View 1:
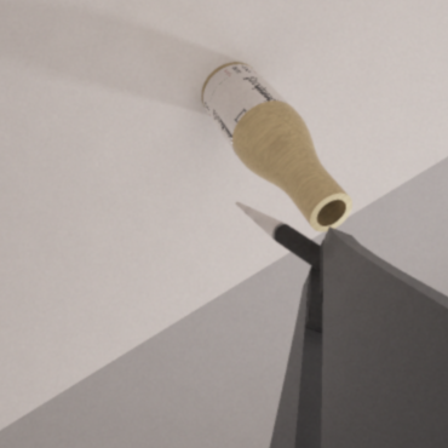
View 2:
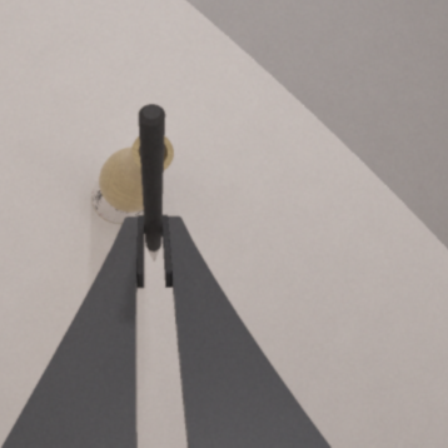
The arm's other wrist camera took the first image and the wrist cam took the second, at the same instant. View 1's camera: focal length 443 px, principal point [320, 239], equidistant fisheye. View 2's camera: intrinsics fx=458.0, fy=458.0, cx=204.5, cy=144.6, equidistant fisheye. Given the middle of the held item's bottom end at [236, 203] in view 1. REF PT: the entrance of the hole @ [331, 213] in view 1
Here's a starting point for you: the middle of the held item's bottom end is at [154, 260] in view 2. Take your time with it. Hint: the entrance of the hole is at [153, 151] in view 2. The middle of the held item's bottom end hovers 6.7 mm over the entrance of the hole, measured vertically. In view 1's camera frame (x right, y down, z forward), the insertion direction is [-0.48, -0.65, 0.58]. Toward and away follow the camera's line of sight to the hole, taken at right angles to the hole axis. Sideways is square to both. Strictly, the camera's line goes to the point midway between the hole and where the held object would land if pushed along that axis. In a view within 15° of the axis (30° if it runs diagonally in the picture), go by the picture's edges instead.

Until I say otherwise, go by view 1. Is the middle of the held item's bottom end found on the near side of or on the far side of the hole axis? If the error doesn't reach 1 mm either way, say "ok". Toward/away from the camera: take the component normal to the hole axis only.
Near side

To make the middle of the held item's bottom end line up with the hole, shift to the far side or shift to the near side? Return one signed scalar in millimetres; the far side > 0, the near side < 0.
38.8

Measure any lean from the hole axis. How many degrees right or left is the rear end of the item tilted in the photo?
19° right.

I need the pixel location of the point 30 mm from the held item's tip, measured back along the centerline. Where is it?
[315, 255]

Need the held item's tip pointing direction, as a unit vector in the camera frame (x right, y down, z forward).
[-0.75, -0.48, 0.45]

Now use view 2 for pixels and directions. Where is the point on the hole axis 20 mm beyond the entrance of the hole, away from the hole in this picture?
[164, 137]

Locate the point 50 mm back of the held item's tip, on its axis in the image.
[152, 204]

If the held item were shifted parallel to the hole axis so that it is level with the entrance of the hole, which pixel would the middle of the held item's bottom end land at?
[150, 260]

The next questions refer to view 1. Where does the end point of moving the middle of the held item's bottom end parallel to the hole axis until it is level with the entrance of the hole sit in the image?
[228, 189]

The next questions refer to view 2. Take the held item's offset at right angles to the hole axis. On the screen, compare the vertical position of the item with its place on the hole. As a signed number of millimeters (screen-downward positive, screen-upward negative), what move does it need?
-44.9 mm

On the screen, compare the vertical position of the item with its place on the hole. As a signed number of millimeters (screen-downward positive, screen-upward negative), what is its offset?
+44.9 mm

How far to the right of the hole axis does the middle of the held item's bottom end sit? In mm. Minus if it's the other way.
0.0
